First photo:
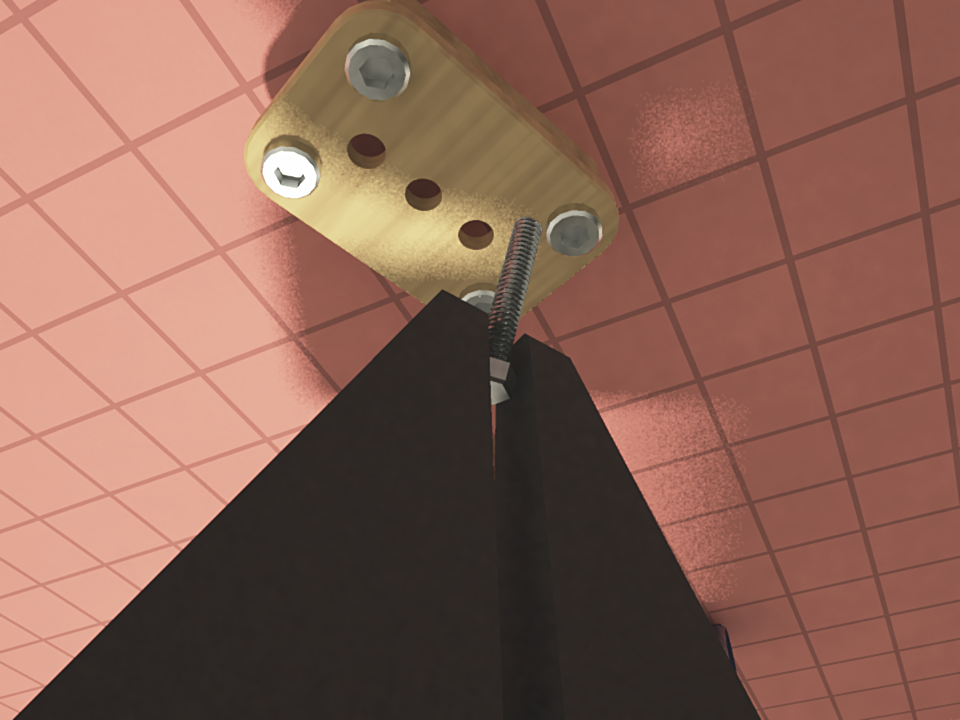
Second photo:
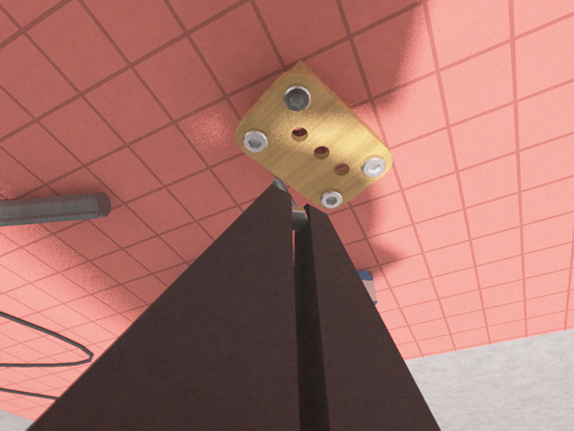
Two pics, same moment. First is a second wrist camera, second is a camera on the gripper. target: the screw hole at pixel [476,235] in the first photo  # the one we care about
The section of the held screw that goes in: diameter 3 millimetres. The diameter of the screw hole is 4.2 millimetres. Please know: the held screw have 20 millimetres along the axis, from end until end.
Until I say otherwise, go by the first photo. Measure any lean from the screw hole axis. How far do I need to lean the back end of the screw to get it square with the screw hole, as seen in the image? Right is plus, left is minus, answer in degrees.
13°

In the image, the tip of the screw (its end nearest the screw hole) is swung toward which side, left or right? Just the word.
right

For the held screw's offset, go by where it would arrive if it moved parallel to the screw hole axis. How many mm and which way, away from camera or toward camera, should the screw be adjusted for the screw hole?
7.7 mm away from the camera.

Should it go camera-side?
No.

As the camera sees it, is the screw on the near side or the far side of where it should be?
the near side

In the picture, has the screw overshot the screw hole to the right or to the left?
It has overshot to the right.

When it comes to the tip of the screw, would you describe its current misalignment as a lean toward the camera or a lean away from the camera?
Toward
